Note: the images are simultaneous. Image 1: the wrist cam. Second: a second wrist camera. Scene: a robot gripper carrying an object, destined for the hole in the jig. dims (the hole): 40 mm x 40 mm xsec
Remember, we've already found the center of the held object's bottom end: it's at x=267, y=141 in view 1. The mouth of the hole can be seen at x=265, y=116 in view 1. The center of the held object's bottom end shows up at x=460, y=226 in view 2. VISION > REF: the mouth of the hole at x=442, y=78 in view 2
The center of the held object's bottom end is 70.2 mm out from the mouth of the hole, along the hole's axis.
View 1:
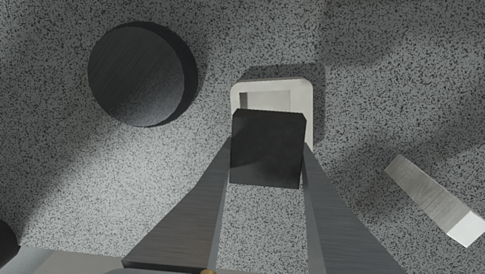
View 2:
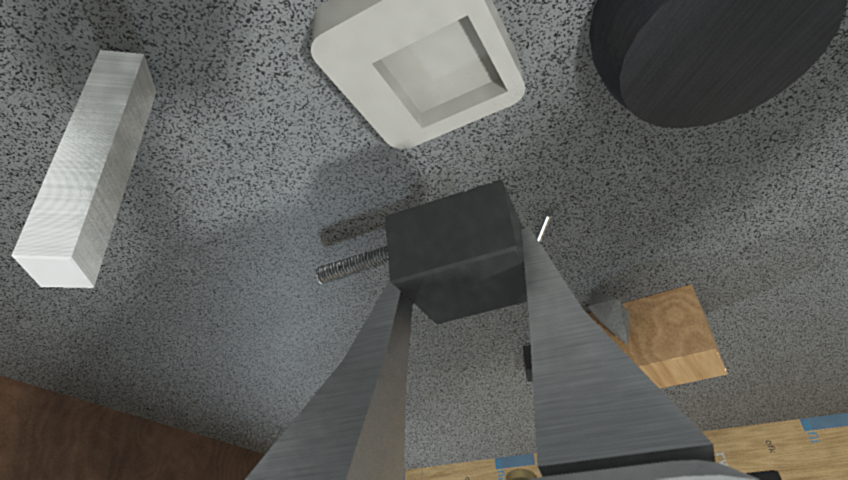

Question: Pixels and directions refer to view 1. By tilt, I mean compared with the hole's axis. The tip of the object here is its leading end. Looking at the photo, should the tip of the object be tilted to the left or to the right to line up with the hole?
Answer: To the left.
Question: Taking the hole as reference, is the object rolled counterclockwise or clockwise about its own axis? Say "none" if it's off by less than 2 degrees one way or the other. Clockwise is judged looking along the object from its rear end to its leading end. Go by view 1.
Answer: Clockwise
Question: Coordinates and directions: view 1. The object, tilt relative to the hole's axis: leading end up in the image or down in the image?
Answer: Down
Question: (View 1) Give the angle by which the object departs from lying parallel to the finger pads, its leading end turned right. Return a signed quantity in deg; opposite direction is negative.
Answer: +2
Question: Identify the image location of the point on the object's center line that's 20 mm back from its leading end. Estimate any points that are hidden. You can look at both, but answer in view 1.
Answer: x=266, y=151
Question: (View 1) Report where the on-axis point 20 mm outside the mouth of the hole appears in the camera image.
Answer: x=265, y=122
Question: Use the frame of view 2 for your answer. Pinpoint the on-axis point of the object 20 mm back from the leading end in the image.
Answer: x=469, y=281
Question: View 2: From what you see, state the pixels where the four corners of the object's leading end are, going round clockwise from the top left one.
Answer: x=388, y=215, x=499, y=179, x=524, y=235, x=429, y=262
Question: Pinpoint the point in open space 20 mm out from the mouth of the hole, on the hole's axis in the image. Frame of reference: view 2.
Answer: x=446, y=113
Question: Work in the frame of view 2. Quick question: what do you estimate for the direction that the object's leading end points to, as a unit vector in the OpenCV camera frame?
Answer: [-0.11, -0.85, 0.52]
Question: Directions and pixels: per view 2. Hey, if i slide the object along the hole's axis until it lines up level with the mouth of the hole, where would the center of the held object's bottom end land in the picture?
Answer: x=443, y=79
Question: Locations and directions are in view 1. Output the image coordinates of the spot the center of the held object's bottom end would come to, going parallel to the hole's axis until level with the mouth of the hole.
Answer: x=265, y=114
